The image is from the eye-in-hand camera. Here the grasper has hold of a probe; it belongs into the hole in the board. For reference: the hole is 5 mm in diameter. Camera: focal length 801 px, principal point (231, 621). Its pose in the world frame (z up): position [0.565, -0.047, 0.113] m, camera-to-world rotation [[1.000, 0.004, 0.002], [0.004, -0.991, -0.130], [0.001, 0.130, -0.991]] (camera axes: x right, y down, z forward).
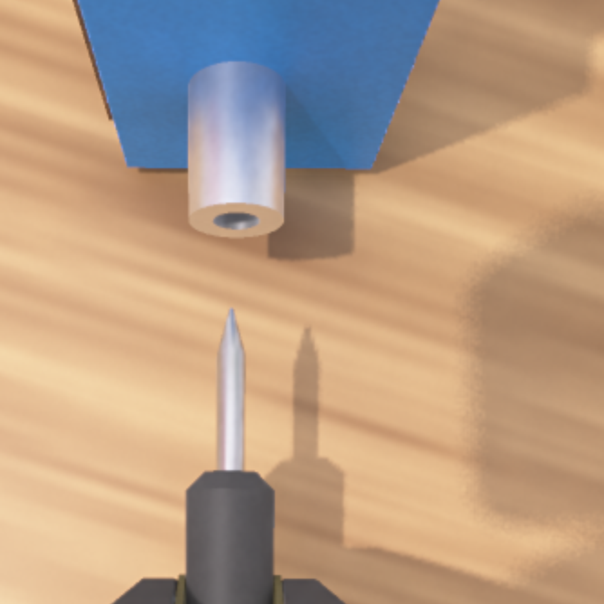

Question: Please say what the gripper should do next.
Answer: It's lined up and straight, so guide it straight in.

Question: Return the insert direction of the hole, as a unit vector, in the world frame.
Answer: [0.00, 1.00, 0.00]

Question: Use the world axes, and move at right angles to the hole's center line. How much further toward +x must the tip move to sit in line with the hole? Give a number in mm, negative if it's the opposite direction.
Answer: 0

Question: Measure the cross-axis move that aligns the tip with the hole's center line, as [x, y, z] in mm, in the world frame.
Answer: [0.5, 0.0, -0.6]

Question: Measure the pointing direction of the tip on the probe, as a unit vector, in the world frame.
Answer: [0.00, 1.00, 0.00]

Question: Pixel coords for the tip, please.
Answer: (231, 308)

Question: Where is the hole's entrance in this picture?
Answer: (236, 221)

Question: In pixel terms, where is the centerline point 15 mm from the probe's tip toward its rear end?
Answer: (230, 450)

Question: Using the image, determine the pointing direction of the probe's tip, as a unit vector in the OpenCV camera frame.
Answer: [0.01, -0.99, -0.13]

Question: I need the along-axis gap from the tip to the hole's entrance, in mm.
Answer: 9 mm

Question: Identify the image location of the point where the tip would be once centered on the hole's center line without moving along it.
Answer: (235, 310)

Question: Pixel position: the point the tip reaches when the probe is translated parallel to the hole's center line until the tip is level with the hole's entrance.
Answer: (231, 219)
